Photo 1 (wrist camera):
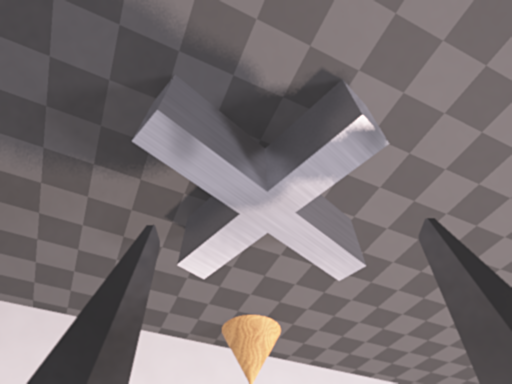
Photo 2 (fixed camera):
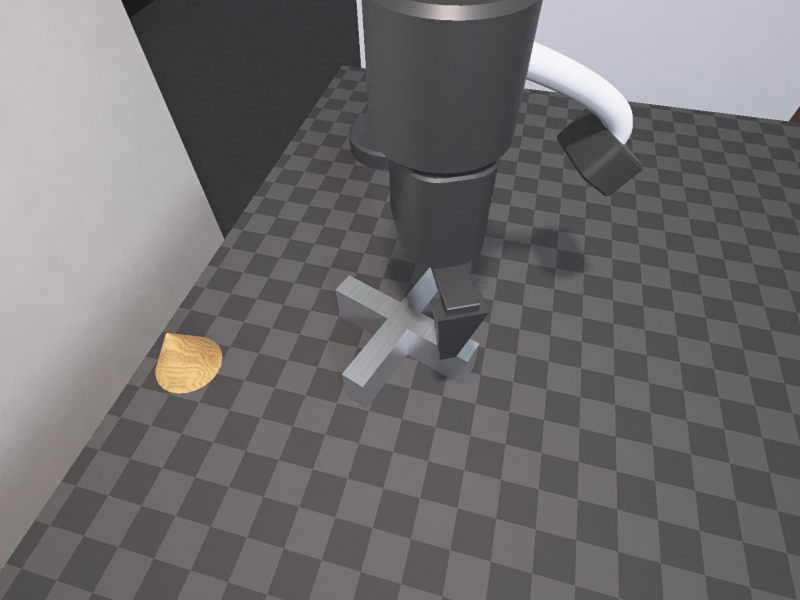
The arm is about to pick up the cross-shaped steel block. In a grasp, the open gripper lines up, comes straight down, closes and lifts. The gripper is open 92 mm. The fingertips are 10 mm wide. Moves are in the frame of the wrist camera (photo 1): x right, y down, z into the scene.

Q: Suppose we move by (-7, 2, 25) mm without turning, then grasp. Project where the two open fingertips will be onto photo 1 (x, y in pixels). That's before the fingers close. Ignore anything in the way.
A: (159, 231) and (376, 226)

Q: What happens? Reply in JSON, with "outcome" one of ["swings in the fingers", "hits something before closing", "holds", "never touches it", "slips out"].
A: {"outcome": "never touches it"}

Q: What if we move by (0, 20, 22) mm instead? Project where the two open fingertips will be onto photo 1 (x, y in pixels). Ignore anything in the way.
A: (173, 274) and (395, 269)

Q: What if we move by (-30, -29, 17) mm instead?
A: (95, 155) and (325, 149)
